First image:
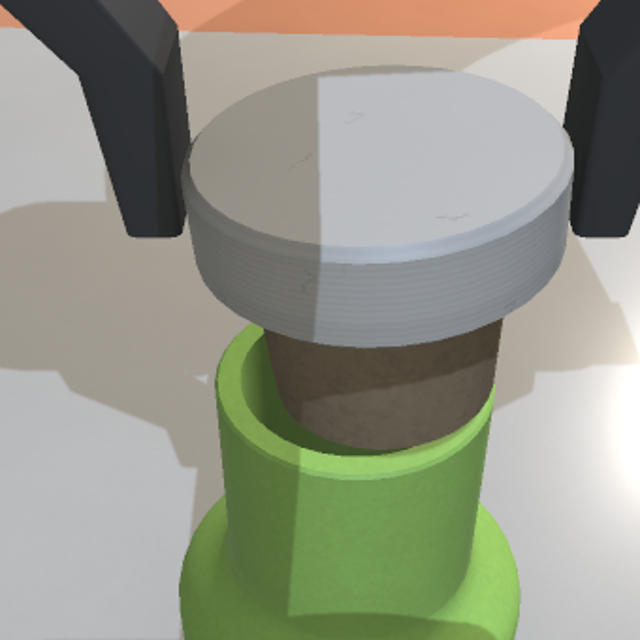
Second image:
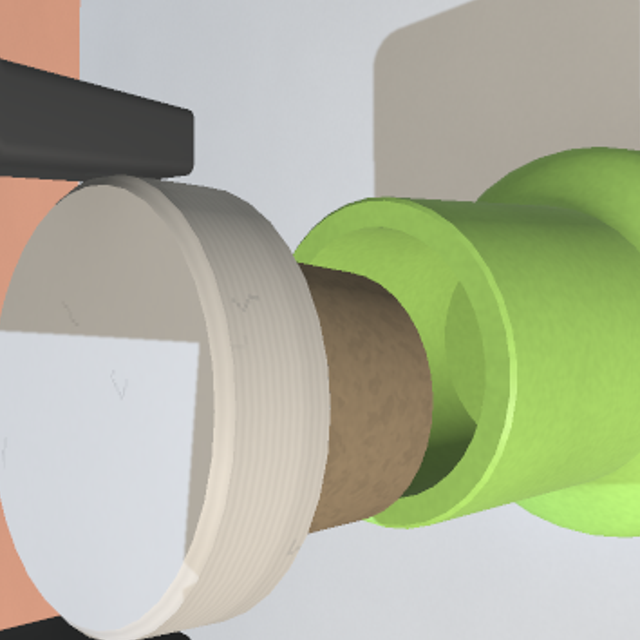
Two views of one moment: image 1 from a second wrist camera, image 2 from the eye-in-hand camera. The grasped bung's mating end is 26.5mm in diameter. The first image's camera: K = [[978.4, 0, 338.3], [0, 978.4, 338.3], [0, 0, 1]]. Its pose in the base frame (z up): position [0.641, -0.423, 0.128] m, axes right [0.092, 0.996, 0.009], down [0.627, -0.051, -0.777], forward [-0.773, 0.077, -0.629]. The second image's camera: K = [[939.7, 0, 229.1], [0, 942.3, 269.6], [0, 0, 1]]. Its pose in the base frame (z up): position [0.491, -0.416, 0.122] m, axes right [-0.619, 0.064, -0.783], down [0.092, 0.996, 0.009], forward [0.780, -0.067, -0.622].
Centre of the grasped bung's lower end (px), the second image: (335, 394)
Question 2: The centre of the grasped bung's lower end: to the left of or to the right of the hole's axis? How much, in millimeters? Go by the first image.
Right, 3.4 mm
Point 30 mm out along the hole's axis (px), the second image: (113, 387)
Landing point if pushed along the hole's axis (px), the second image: (354, 392)
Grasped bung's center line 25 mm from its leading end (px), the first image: (376, 177)
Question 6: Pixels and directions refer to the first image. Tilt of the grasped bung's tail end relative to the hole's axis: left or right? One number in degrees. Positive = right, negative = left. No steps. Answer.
-4
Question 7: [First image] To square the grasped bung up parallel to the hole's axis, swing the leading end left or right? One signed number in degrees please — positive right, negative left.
-4
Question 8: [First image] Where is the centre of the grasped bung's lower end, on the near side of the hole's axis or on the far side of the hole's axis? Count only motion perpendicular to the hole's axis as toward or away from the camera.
Near side
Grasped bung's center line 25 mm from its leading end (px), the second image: (121, 400)
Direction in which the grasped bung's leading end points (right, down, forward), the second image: [0.78, 0.06, 0.62]
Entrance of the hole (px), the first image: (354, 374)
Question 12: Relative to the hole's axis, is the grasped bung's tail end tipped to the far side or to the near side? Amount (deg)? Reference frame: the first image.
0 degrees
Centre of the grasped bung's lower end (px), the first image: (384, 371)
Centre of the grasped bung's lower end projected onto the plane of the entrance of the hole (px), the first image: (383, 389)
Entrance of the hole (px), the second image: (373, 361)
